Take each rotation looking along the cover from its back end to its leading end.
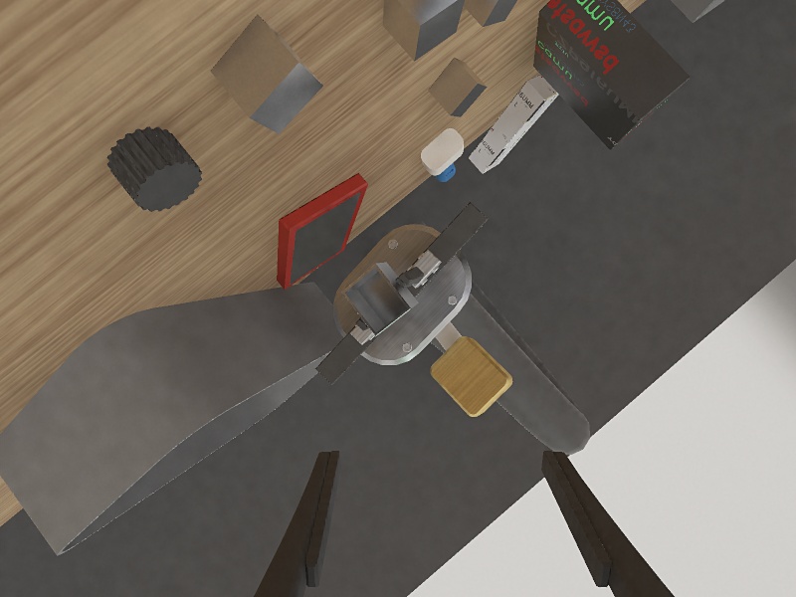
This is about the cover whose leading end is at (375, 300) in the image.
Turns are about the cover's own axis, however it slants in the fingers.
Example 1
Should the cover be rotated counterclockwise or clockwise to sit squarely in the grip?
Clockwise

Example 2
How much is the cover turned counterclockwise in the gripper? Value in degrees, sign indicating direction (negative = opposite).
9
